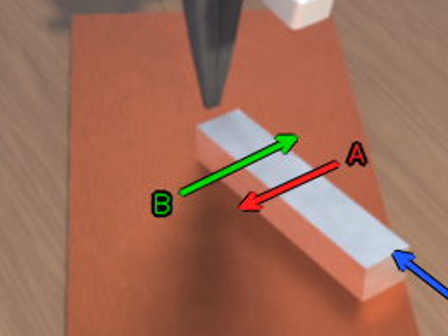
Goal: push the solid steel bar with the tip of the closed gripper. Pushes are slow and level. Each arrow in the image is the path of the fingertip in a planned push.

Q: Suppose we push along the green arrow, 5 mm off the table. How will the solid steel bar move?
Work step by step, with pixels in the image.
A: The push goes from [182, 192] to [293, 138].
In the image, it goes mostly right.
The center of mass is at [296, 199]. Projected to the push's height, it's at [295, 209].
The push's line passes above the center of mass.
Pushing right, above the center of mass, turns it clockwise.
Answer: It slides, and turns clockwise by about 35° (seen from above).
